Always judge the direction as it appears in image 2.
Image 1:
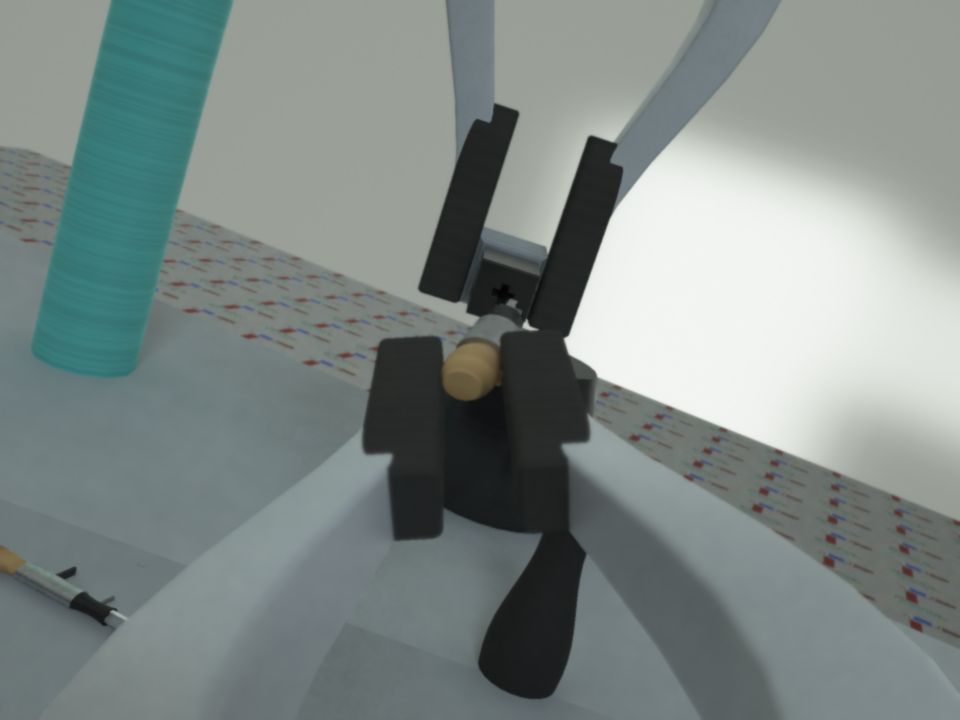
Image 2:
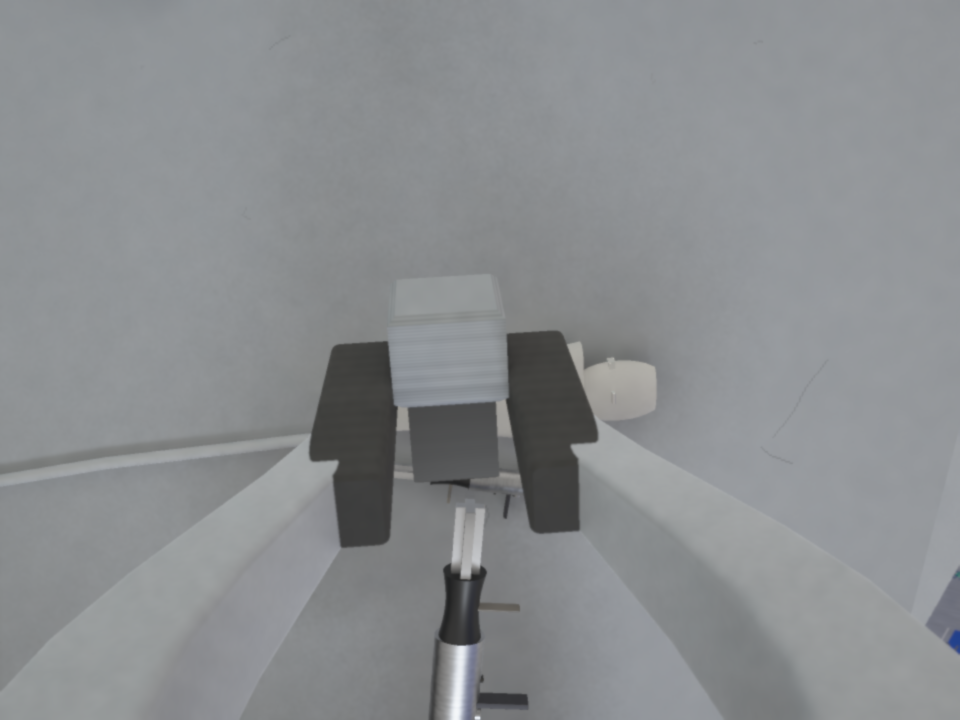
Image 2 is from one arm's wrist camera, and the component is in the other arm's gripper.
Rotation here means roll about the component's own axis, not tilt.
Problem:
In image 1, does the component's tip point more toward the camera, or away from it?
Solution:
Away

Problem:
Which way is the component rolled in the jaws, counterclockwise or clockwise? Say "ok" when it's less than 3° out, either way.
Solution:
Counterclockwise
